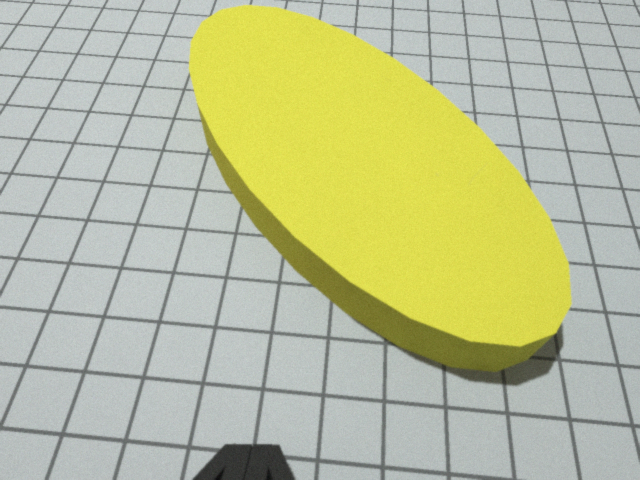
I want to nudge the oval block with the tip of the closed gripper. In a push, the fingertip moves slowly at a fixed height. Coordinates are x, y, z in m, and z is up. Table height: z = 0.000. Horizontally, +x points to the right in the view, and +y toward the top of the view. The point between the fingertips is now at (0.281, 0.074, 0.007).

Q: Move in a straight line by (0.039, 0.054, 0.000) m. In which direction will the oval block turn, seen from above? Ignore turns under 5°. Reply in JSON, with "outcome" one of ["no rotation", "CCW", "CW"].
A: {"outcome": "CCW"}
